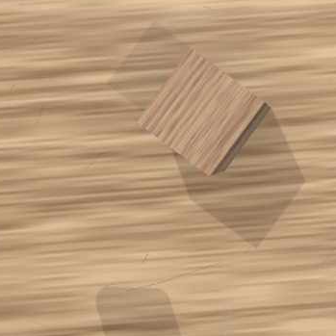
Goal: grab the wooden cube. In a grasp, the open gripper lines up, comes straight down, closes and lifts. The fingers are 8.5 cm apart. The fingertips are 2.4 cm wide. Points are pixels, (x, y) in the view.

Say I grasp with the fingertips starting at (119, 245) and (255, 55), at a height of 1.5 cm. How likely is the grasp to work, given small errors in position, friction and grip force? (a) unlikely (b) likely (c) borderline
b
